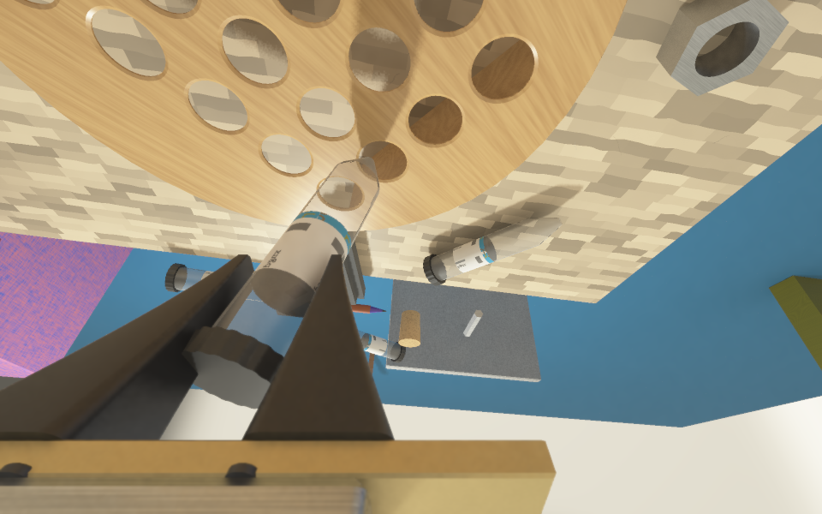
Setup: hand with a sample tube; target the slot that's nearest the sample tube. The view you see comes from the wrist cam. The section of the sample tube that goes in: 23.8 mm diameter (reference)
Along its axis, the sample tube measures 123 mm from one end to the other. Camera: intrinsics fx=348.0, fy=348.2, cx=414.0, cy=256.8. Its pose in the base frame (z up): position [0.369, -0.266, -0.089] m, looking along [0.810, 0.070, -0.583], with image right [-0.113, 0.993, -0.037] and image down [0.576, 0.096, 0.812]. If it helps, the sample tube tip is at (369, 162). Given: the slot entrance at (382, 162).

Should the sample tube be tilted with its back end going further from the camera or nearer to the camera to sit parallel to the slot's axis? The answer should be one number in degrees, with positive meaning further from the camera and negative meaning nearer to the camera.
+8.8

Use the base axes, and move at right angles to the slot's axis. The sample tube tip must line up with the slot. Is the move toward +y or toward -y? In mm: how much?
+y, 7.0 mm

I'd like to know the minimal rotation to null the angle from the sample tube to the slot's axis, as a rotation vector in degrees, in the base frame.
[-11, 10, 0]

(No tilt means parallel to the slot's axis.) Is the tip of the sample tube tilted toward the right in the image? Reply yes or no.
yes

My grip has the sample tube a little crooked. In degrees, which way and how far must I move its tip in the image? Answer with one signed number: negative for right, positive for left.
12.0°

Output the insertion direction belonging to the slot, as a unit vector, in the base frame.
[0.00, 0.00, -1.00]

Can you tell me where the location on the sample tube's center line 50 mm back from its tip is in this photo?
(332, 219)

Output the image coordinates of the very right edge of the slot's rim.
(406, 167)

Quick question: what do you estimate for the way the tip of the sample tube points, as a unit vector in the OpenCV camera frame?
[0.21, -0.67, 0.71]

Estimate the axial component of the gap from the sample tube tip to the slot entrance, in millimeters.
0.9 mm

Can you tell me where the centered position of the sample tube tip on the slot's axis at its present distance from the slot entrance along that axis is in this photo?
(382, 163)

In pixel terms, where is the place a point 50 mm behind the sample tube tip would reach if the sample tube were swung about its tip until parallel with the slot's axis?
(355, 237)

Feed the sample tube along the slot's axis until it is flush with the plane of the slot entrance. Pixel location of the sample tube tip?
(369, 161)
